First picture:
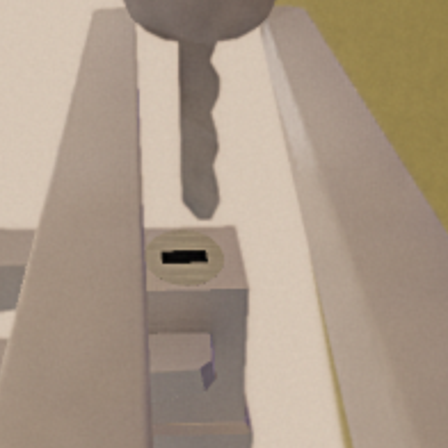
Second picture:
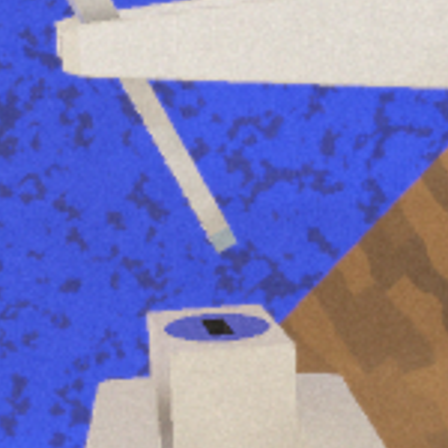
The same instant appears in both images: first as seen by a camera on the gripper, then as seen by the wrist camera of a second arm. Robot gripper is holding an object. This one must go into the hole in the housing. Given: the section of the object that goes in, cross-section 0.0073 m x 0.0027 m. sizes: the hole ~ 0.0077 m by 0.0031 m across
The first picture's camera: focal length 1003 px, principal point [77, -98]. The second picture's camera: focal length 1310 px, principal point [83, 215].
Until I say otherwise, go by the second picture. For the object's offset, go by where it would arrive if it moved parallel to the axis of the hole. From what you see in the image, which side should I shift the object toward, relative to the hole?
The left

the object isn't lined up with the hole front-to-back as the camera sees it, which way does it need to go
forward, toward the camera

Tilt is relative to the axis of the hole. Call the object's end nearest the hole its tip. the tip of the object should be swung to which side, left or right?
left

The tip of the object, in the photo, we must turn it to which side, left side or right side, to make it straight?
left

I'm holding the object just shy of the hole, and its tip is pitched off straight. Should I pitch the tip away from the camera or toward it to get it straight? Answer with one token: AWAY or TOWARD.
TOWARD

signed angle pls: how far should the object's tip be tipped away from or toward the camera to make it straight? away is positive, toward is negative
-4°
